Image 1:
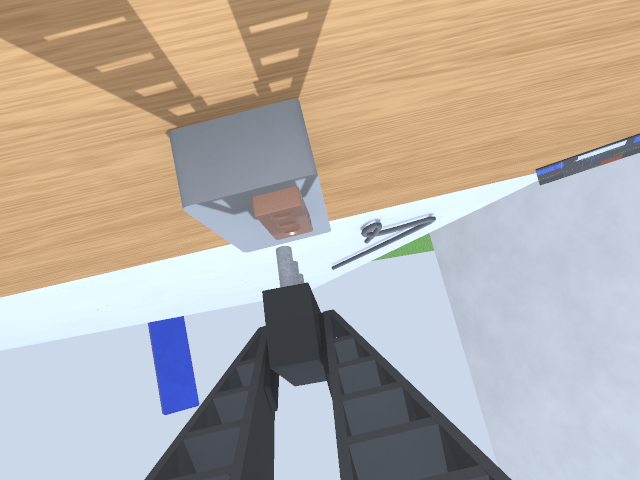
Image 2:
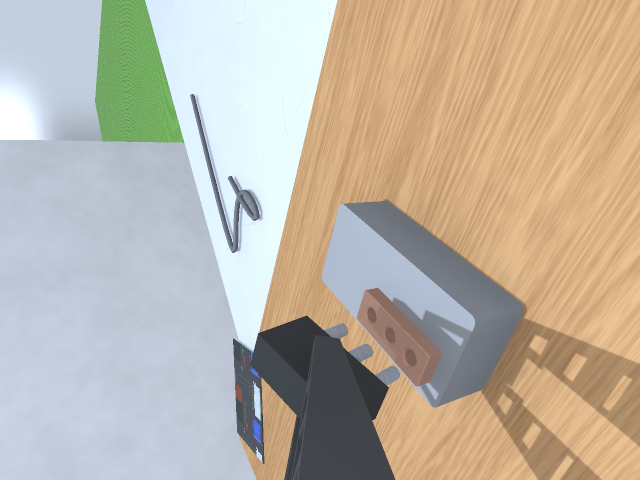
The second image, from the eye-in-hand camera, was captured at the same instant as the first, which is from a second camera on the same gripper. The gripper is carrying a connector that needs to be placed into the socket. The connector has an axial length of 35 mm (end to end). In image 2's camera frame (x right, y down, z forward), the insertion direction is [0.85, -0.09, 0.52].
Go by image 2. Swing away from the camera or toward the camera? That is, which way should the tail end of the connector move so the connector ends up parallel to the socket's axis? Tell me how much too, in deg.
Away, 11°
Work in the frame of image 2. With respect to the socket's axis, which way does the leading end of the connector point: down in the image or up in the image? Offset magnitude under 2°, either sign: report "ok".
Up
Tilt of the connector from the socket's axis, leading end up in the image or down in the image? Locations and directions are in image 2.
Up
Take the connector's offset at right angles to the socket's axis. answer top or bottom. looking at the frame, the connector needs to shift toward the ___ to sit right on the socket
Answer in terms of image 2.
top
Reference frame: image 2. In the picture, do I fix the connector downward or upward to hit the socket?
Fix it upward in the picture.
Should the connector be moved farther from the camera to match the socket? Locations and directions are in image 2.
Yes
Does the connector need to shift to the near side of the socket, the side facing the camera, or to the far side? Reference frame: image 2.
far
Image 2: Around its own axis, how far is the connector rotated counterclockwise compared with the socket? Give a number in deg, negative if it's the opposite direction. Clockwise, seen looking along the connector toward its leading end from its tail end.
0
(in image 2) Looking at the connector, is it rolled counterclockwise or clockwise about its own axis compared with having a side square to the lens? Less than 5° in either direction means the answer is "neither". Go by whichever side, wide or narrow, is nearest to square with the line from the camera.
Counterclockwise
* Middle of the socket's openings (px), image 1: (287, 224)
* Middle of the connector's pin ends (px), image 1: (290, 263)
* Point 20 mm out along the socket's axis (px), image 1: (300, 282)
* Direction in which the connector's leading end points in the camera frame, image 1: [-0.15, -0.90, 0.42]
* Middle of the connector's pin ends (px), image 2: (367, 350)
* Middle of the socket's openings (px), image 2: (388, 335)
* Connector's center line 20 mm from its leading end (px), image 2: (327, 370)
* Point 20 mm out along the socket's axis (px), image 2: (344, 347)
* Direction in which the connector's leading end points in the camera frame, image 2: [0.70, -0.15, 0.70]
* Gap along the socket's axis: 14.0 mm
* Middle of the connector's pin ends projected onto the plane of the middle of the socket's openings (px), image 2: (398, 342)
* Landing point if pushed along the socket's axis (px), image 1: (281, 222)
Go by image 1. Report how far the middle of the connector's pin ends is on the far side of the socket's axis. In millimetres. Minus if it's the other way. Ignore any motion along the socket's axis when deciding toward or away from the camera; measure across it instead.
-5.1
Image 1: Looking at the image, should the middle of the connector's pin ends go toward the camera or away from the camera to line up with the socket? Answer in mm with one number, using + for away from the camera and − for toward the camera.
+5.1
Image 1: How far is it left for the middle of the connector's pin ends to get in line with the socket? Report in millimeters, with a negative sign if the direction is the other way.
-2.0
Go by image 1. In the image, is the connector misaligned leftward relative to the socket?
Yes
